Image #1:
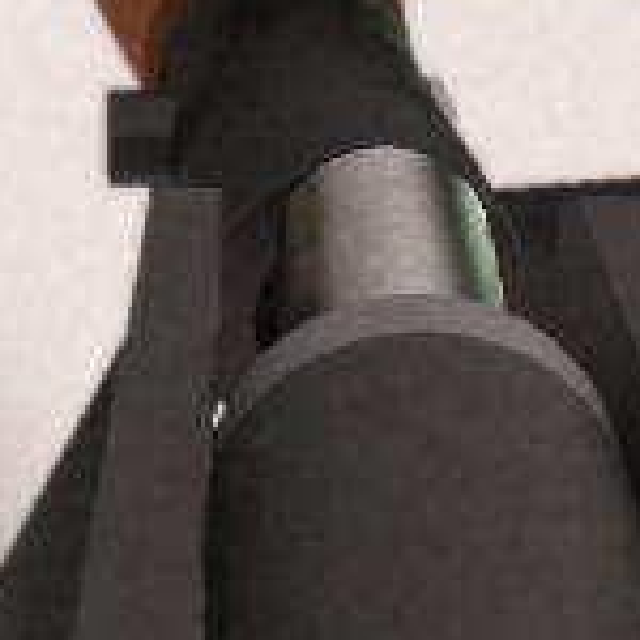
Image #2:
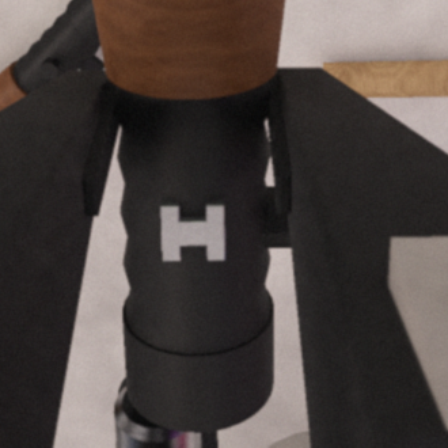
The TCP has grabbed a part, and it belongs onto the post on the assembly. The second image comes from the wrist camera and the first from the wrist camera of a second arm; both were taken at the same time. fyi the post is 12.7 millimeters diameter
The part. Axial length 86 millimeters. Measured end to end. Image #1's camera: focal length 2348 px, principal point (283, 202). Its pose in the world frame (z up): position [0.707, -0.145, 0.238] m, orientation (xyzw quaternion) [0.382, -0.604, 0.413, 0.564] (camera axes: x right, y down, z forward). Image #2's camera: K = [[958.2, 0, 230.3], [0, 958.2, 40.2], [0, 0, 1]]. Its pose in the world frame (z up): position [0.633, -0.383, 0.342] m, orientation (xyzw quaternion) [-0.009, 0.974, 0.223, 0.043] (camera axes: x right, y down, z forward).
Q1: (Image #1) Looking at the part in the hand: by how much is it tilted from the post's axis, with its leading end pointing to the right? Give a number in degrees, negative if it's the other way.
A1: 6
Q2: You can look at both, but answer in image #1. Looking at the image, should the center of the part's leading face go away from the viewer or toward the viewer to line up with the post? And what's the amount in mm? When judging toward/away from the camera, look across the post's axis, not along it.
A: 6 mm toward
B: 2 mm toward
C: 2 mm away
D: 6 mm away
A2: A
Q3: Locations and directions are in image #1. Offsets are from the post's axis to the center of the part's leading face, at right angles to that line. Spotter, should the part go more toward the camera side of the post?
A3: Yes
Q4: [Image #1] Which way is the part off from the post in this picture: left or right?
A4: left
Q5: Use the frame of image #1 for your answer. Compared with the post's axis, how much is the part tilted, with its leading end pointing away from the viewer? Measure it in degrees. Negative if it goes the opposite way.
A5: 1
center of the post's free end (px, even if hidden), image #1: (382, 240)
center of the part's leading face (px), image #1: (364, 316)
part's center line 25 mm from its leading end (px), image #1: (314, 170)
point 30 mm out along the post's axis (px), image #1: (362, 81)
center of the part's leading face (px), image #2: (200, 381)
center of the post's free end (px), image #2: (156, 400)
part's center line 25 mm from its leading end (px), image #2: (196, 230)
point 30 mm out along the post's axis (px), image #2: (149, 233)
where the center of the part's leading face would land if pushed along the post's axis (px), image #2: (200, 396)
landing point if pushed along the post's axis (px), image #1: (366, 336)
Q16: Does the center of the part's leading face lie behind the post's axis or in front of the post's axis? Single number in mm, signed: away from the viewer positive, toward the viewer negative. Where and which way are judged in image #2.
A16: 0
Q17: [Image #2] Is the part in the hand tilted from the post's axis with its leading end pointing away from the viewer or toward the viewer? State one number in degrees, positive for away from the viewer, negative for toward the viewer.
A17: -6
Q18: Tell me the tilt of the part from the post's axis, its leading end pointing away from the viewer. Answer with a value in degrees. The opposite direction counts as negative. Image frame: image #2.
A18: -6
